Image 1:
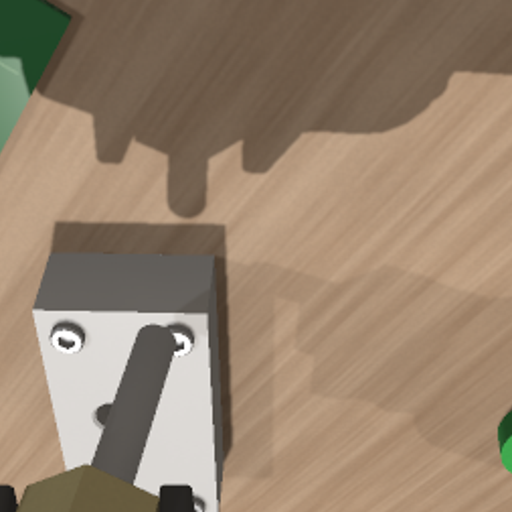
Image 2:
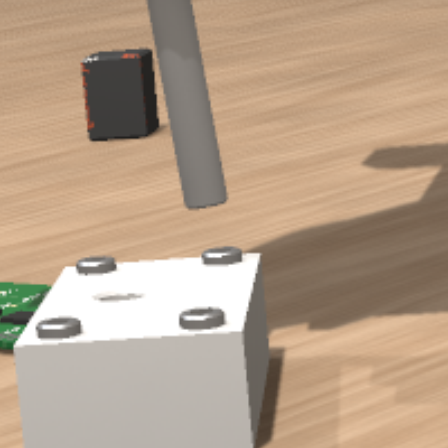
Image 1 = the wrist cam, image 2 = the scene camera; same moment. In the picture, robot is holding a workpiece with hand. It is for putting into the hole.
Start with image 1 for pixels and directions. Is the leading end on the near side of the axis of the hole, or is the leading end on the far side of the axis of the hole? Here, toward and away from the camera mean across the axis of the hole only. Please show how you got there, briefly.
Image 1: leading end at [157, 338], hole at [113, 418]
Image 2: leading end at [207, 205], hole at [121, 295]
Let g be the gap along the axis, d the offset away from image 1's camera, and s the offset to the right in image 1
s ≈ 4.9 mm
In image 1 it looks -14.3 mm out along the axis: 0.73 g + 0.69 d - 0.01 s = -14.3
In image 2 it looks 12.5 mm out along the axis: 0.98 g - 0.18 d - 0.06 s = 12.5
Solving: g = 7.8 mm, d = -28.9 mm
Final answer: near side

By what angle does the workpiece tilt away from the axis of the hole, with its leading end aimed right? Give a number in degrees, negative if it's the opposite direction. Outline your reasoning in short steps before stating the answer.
Leading end at [157, 338]
30 mm back along its center line: [113, 469]
If it were straight, that would be at [133, 476]
The difference has a component of 20.6 px left
At about 6.96 px/mm, that's 20.6 / 6.96 = 3.0 mm
Its tail end leans asin(3.0 / 30) = 6° that way, so its leading end points right
Final answer: 6
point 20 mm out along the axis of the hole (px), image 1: [97, 499]
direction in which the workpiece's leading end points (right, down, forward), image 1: [0.17, -0.70, 0.70]
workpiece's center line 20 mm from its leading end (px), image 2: [183, 78]
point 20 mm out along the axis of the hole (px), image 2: [107, 158]
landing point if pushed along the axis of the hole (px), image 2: [211, 255]
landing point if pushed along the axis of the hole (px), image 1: [162, 308]
